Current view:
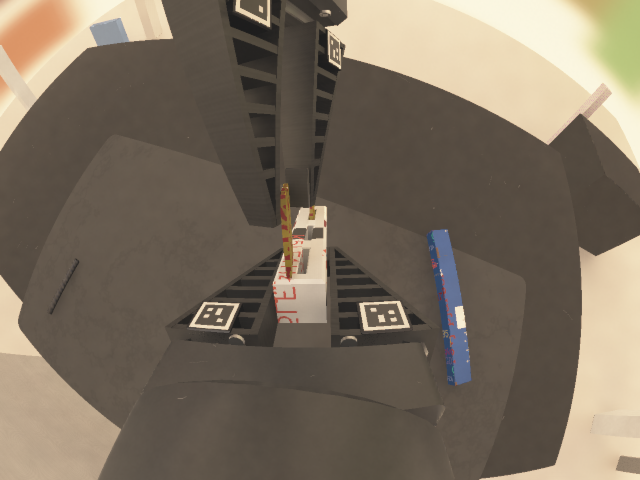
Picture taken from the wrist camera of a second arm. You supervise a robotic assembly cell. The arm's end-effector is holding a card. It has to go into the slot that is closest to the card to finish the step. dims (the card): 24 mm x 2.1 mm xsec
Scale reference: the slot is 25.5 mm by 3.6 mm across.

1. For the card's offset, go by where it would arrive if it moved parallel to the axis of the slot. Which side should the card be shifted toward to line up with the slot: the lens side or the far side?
the far side

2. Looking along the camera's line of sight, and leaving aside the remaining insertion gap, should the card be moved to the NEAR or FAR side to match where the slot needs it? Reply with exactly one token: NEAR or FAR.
FAR

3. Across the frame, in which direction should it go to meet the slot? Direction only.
right

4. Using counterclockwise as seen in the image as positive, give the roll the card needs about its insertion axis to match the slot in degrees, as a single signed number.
-5

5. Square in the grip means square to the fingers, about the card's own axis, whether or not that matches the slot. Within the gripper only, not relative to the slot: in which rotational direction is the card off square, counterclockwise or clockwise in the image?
Counterclockwise
